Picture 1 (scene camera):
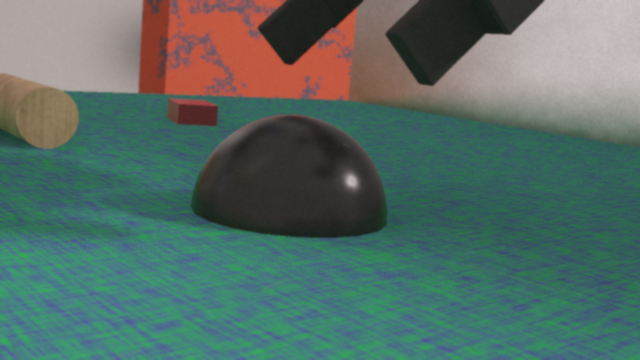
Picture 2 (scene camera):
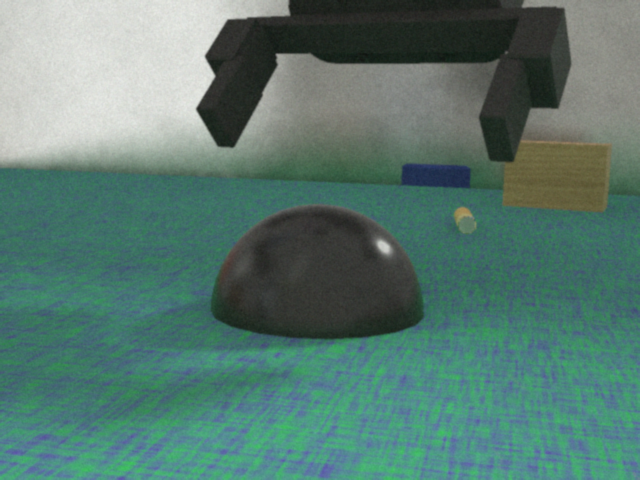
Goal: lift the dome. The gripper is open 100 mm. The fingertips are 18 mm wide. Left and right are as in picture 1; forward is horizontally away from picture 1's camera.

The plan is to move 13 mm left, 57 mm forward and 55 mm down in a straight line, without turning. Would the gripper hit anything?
Yes
